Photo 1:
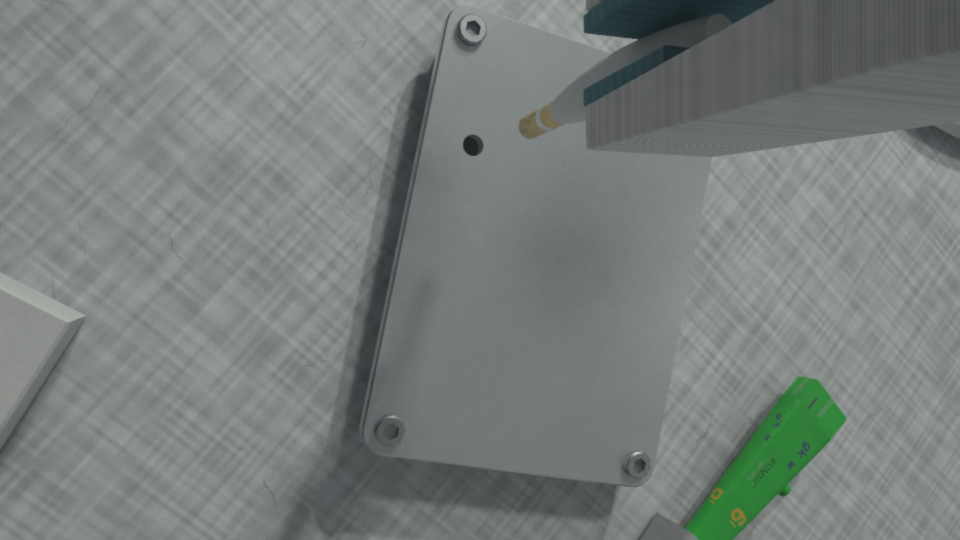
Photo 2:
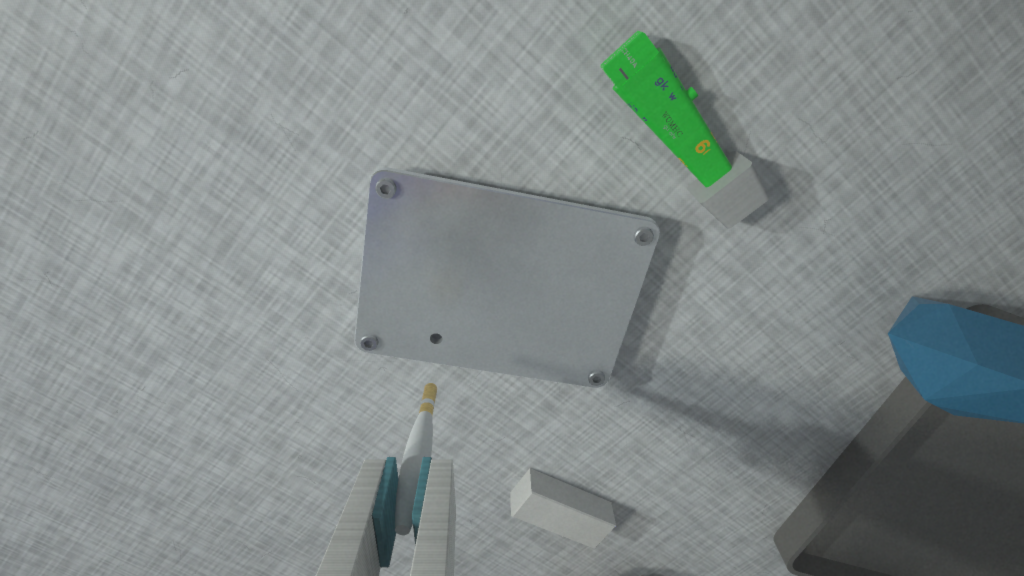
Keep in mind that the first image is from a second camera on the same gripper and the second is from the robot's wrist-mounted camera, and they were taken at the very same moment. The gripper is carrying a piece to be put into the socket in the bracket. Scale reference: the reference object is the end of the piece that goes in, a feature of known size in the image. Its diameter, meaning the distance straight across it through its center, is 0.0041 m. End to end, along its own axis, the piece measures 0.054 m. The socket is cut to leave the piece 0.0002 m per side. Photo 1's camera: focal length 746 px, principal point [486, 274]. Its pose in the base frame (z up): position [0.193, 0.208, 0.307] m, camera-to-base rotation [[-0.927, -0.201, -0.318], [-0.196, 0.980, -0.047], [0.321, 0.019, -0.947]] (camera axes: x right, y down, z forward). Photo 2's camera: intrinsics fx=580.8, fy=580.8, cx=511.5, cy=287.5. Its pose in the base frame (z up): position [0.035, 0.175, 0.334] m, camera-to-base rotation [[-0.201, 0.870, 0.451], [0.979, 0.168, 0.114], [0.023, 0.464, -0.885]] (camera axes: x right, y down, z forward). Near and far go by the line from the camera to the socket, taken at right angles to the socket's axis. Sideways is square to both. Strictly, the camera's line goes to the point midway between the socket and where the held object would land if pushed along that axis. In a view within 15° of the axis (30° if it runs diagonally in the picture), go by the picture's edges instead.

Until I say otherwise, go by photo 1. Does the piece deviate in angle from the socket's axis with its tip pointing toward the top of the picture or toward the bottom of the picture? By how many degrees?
down, 1.2°
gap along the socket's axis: 0.030 m
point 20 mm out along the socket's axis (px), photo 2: [430, 371]
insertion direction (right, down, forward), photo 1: [-0.32, -0.02, 0.95]
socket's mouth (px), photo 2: [436, 338]
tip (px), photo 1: [529, 127]
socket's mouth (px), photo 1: [473, 145]
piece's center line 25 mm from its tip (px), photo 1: [595, 93]
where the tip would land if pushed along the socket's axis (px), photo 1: [476, 151]
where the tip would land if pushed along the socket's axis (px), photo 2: [439, 336]
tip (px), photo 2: [431, 387]
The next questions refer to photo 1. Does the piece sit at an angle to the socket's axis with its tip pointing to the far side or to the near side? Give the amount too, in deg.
near side, 0.6°
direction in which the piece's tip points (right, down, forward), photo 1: [-0.32, 0.00, 0.95]
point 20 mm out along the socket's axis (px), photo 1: [505, 129]
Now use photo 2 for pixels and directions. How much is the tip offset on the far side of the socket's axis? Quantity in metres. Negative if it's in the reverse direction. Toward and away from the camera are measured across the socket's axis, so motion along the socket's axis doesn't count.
-0.001
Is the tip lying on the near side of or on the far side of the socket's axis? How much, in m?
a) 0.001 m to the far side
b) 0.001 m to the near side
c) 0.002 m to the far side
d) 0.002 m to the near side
b
